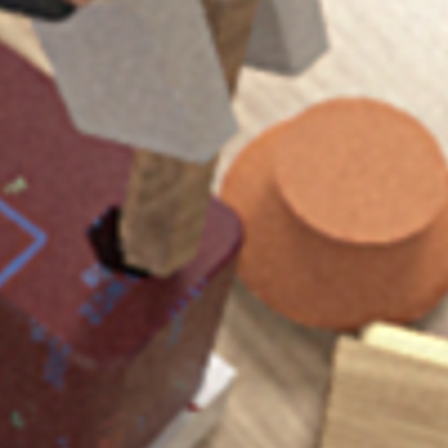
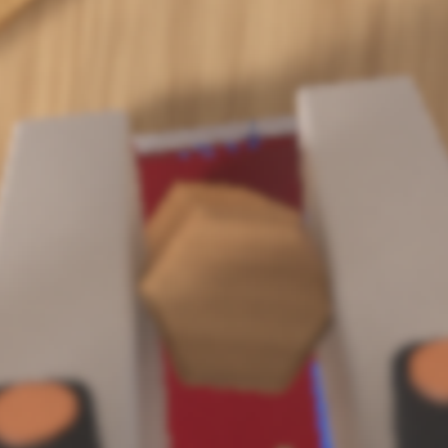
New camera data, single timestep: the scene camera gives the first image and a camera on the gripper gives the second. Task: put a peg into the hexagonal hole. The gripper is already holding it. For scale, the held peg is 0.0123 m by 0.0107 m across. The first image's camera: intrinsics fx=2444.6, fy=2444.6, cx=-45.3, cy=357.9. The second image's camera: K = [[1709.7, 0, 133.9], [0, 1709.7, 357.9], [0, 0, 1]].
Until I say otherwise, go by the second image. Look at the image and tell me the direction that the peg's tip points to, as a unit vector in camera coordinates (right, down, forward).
[0.01, -0.12, 0.99]

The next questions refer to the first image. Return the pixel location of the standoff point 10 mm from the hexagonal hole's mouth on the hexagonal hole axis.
(136, 205)

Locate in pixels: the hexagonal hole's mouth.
(129, 240)

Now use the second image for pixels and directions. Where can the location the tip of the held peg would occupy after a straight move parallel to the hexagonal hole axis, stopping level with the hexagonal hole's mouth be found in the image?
(203, 238)

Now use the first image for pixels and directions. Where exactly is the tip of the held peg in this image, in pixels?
(157, 244)

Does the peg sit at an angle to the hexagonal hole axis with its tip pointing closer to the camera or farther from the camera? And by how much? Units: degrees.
0°

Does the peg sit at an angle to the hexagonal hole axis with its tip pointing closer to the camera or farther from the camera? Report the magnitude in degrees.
0°

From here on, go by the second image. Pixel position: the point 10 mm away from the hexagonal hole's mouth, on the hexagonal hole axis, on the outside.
(224, 286)

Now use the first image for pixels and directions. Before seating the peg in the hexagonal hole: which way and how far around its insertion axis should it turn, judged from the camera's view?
counterclockwise 13°

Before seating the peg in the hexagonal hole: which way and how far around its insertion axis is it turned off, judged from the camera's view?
clockwise 13°

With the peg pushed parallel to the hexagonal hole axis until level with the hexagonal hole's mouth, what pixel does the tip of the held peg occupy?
(155, 252)

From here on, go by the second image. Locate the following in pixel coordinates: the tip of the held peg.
(204, 239)

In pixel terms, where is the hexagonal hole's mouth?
(220, 278)

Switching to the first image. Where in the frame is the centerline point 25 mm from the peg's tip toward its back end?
(177, 151)
